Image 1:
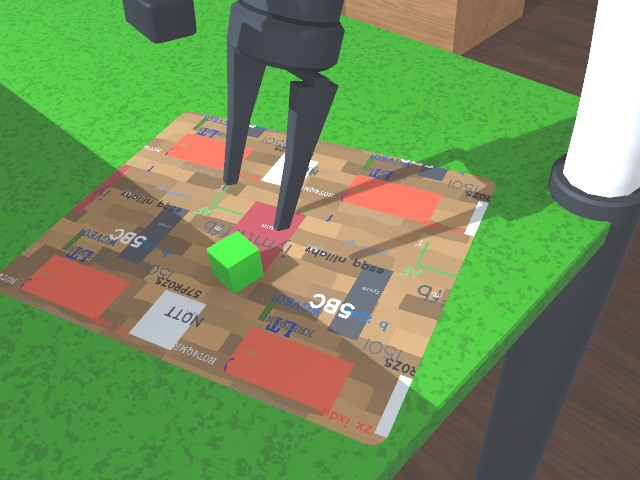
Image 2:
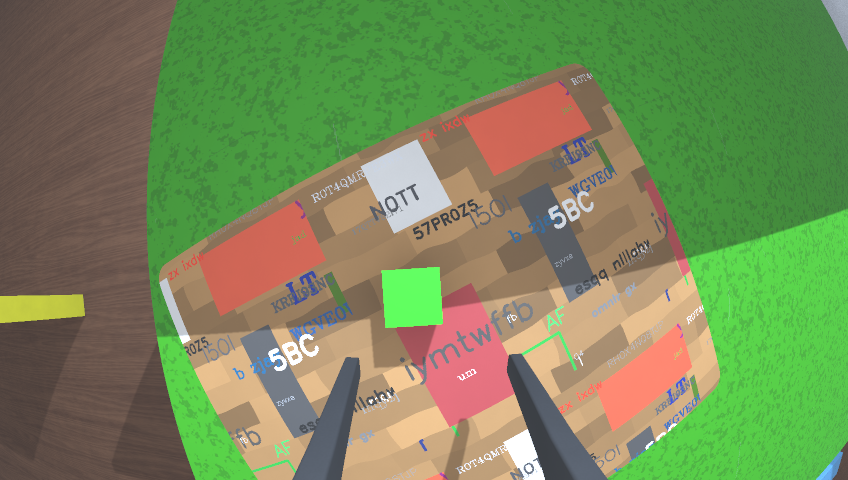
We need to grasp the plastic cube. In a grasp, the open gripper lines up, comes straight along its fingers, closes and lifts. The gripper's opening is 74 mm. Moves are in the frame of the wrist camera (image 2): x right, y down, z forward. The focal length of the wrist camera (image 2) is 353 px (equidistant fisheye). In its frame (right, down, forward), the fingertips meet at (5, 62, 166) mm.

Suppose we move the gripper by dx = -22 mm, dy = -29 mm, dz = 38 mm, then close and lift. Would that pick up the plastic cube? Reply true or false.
true

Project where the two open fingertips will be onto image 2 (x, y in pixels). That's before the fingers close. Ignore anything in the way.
(334, 296) and (458, 296)

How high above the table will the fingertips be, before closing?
20 mm
